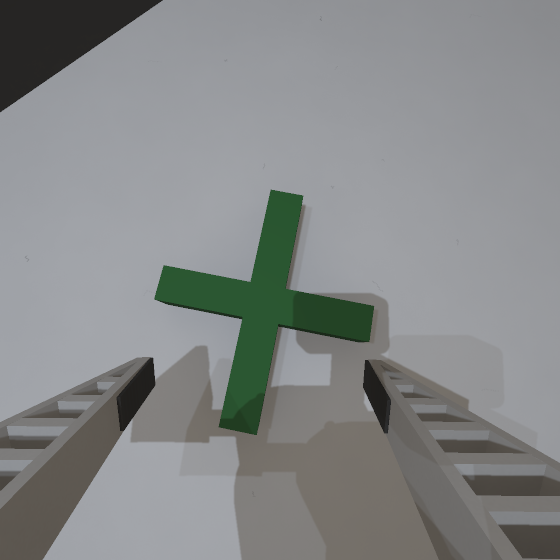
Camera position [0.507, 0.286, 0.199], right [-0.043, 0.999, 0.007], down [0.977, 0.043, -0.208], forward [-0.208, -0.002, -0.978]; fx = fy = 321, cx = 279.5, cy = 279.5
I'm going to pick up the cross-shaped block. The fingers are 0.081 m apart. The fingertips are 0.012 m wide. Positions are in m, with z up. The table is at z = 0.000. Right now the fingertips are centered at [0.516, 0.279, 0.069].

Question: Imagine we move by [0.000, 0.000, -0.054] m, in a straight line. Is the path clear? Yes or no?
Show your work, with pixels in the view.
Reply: Path of the gripper's tip: [259, 372] to [264, 365]
Height above the table: 0.069 m to 0.015 m
Nothing is in the way.
Answer: Yes

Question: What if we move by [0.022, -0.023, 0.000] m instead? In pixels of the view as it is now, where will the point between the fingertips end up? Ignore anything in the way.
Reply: [194, 430]

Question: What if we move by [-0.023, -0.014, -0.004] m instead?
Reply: [229, 311]
